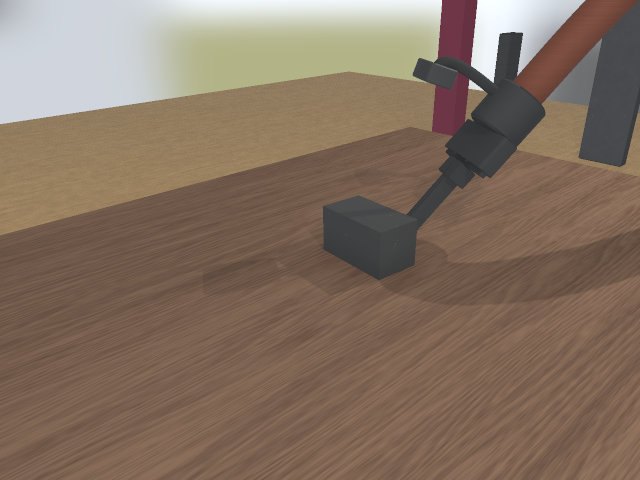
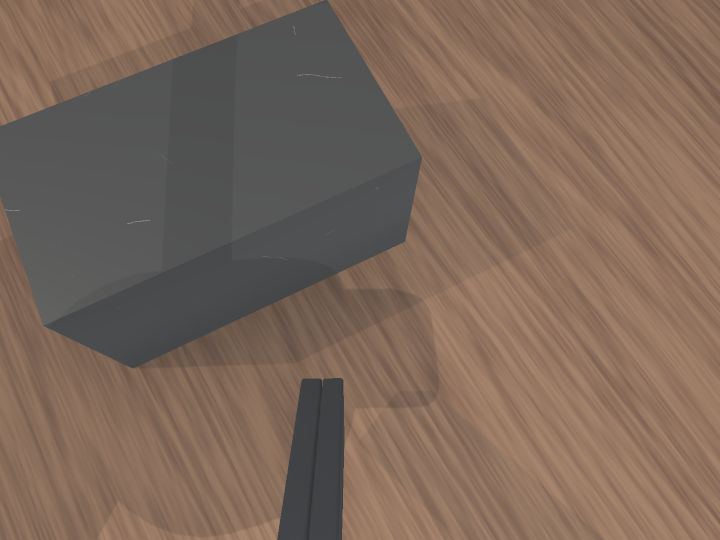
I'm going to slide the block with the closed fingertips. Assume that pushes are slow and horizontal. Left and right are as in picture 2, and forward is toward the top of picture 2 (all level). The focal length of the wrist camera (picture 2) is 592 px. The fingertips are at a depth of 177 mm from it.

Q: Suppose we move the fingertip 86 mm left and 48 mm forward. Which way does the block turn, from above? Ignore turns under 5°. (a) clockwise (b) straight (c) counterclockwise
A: a
